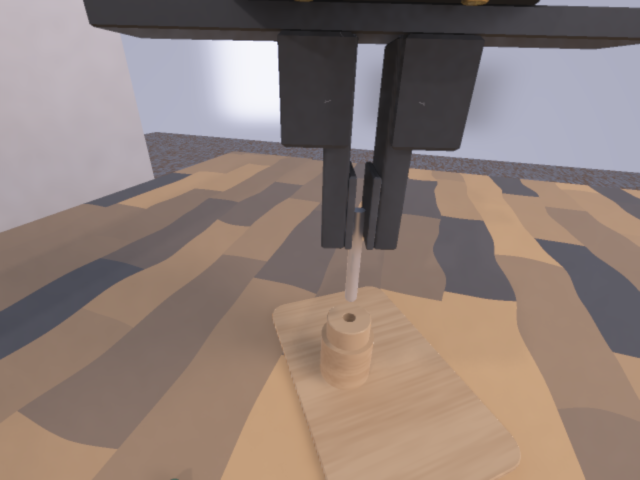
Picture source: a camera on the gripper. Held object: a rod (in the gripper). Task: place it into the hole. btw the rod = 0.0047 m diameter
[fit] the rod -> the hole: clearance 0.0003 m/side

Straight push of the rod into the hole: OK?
Yes. It's lined up and straight, so push it straight in.
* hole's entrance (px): (349, 317)
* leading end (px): (350, 300)
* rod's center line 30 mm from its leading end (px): (356, 231)
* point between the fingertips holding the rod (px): (355, 236)
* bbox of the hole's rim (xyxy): [342, 312, 355, 321]
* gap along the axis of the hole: 8.3 mm
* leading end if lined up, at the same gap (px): (350, 300)
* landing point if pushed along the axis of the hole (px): (348, 316)
